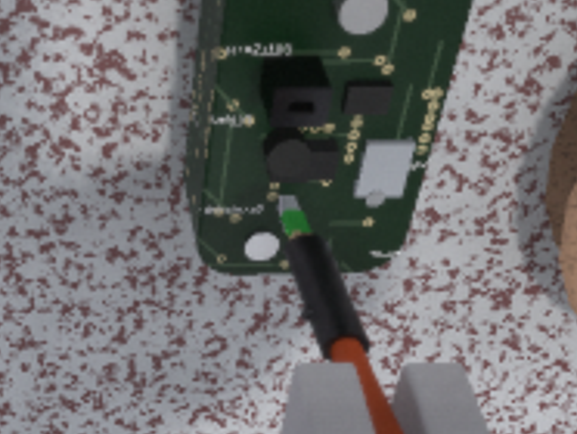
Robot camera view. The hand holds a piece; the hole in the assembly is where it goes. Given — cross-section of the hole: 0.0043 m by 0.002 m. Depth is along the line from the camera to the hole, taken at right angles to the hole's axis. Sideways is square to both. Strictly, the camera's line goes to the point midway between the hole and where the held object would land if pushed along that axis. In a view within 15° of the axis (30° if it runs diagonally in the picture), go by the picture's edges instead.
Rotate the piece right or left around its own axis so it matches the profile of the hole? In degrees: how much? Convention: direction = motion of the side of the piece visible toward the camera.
Hard to tell from this view: probably between 15 degrees left and 19 degrees right. I'd look again from closer, or from another side.
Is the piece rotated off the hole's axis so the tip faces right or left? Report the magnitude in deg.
2 degrees left
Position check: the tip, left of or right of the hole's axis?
Left
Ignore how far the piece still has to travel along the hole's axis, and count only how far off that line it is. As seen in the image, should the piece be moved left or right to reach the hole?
Right
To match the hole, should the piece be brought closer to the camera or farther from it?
Closer
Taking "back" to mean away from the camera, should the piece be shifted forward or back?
forward
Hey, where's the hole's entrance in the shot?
(301, 108)
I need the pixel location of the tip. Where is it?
(292, 213)
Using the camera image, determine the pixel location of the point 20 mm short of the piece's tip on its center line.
(322, 289)
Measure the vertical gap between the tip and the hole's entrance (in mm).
1
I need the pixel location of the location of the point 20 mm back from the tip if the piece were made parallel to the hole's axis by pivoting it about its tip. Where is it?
(316, 289)
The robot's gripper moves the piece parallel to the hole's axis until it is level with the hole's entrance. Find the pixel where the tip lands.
(291, 209)
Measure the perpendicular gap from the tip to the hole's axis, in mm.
19
